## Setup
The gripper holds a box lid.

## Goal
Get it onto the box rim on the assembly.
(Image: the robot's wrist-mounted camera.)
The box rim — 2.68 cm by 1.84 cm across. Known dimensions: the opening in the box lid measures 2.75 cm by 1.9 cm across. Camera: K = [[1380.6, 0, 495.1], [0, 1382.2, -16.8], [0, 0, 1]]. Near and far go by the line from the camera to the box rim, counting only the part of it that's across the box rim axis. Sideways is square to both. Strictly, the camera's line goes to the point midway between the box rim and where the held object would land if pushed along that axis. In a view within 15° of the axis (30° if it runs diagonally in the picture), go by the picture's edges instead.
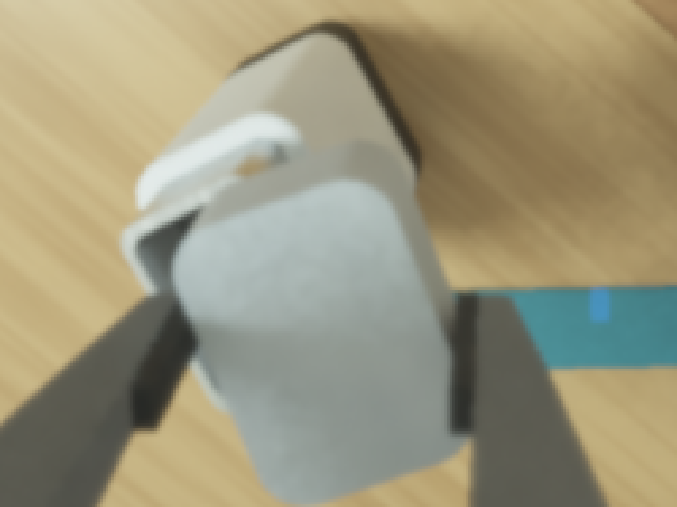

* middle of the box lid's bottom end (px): x=340, y=291
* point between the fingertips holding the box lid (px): x=331, y=310
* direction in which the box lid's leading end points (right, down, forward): [0.00, -0.18, 0.98]
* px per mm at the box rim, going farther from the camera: 7.8
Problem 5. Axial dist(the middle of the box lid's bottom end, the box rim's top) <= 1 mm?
no
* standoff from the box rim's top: 12.7 mm
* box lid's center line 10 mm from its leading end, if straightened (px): x=326, y=330
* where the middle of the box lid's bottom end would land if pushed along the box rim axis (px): x=356, y=248
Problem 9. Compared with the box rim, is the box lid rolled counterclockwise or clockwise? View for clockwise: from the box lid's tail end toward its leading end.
clockwise
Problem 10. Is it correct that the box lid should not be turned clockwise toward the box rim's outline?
Yes
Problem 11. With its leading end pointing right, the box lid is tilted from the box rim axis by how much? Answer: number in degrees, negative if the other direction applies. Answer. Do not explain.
-2
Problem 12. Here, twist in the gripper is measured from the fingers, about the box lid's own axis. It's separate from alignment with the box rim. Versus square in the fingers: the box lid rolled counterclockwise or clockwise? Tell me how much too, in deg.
counterclockwise, 20 deg
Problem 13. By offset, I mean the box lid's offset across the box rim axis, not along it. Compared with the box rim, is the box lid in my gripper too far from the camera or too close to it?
It's too close to the camera.
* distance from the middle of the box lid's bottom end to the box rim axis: 16.2 mm
